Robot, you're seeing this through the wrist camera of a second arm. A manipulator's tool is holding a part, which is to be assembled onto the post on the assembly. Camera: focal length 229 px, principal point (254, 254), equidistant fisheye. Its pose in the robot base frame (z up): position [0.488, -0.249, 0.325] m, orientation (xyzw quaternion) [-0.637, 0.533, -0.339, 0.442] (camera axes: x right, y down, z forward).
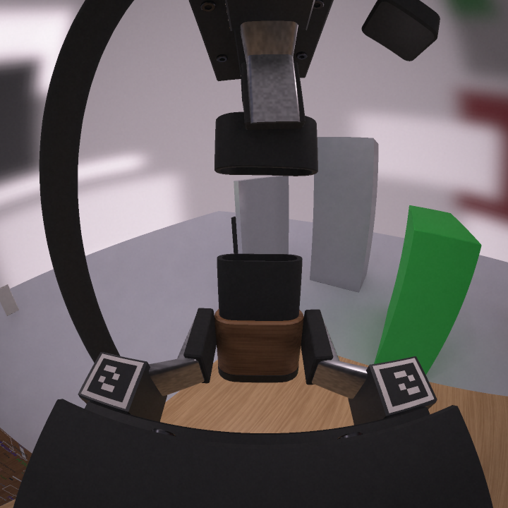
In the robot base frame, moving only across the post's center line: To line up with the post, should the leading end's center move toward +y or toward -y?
+y

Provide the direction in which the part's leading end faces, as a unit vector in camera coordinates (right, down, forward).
[0.00, 0.98, 0.19]

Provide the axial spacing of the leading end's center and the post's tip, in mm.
28.0 mm

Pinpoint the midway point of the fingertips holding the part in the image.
(272, 138)

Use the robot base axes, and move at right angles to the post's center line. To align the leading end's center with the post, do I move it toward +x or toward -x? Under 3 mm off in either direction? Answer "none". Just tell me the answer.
none

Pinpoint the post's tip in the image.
(259, 257)

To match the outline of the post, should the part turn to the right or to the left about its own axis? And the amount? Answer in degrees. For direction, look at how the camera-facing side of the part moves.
left, 4°

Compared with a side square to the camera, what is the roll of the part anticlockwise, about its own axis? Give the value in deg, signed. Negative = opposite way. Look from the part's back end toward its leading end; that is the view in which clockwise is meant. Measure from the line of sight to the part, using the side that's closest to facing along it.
+6

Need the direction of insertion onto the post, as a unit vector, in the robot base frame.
[-0.21, 0.00, -0.98]

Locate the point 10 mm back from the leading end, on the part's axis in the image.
(266, 141)

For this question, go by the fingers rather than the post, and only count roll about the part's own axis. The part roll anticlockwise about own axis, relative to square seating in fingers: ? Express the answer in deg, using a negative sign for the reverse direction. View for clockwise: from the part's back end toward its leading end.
+4

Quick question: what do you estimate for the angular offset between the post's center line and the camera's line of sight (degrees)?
78°

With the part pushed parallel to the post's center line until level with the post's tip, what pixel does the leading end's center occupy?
(265, 258)

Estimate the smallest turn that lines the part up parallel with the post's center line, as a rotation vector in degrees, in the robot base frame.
[0, 0, 0]

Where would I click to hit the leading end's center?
(266, 171)
